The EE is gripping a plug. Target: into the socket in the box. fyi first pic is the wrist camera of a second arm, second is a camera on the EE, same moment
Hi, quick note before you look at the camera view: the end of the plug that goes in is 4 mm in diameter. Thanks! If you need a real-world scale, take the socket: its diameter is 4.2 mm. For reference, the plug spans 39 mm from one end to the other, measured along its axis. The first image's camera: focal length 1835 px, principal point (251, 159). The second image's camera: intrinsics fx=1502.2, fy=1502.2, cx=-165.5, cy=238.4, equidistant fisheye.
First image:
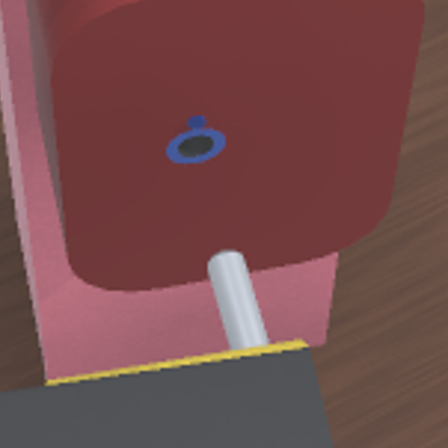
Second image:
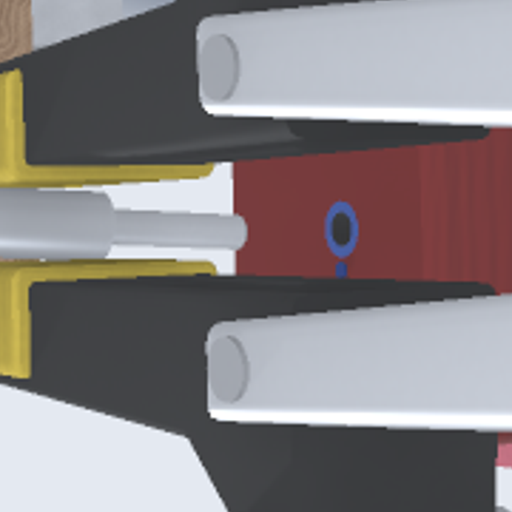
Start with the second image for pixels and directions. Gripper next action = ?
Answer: Tilt the plug's rear end 4 degrees down in the image and 2 degrees towards the camera, pivoting on its tip. Then guide it straight in.
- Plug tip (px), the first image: (223, 256)
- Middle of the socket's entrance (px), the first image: (195, 146)
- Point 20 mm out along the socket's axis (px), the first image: (235, 301)
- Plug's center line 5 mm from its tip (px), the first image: (235, 297)
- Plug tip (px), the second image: (241, 232)
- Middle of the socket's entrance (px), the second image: (341, 229)
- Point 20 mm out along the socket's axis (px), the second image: (200, 234)
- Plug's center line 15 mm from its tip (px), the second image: (124, 227)
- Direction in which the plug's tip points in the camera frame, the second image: [0.97, 0.04, 0.25]
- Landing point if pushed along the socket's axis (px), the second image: (341, 229)
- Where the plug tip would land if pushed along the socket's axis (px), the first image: (195, 146)
